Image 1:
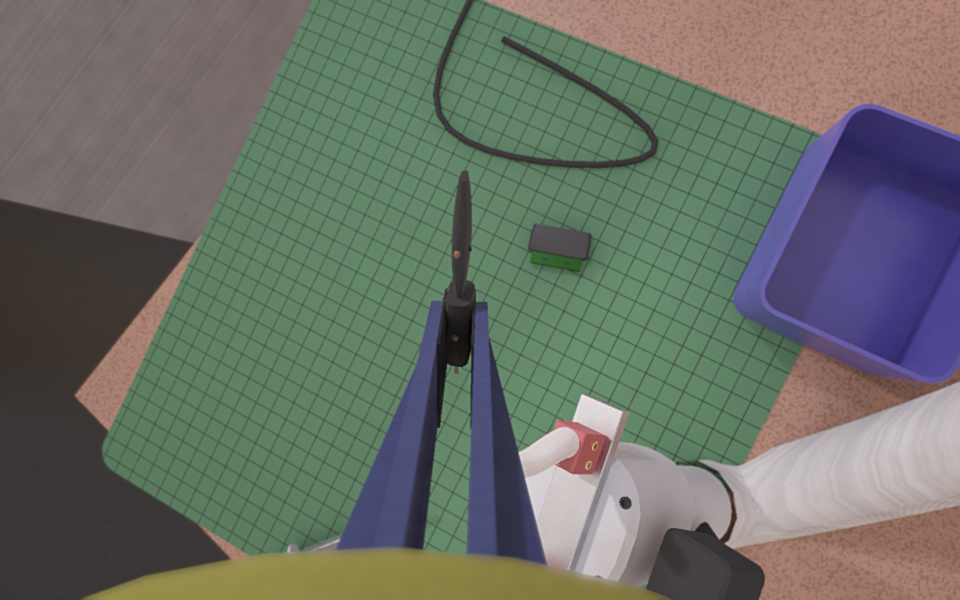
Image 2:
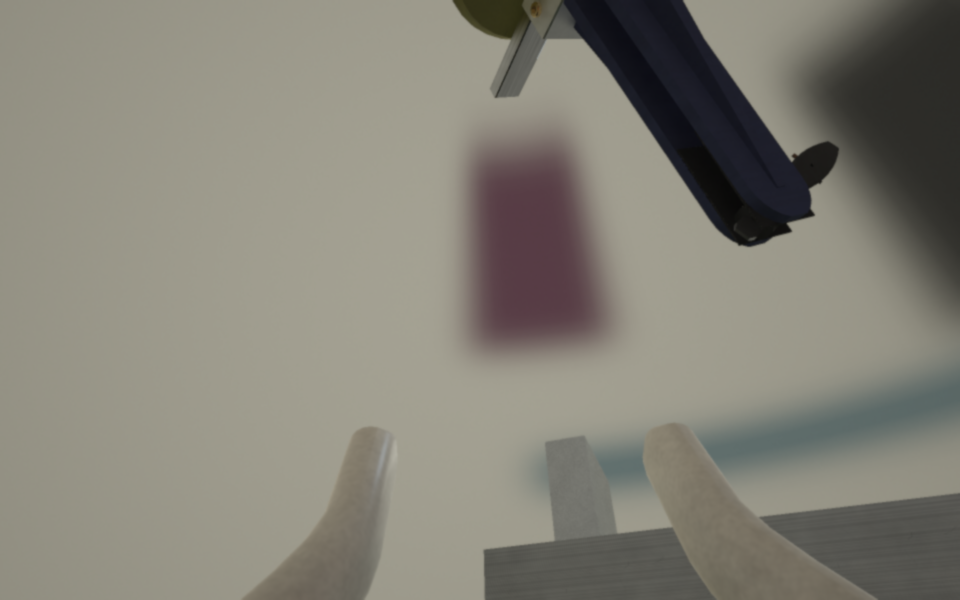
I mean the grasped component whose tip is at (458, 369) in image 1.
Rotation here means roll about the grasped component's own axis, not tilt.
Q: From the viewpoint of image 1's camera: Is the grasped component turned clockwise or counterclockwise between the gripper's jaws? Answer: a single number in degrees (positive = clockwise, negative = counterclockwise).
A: 10

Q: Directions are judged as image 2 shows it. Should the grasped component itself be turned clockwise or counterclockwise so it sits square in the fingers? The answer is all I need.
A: Clockwise
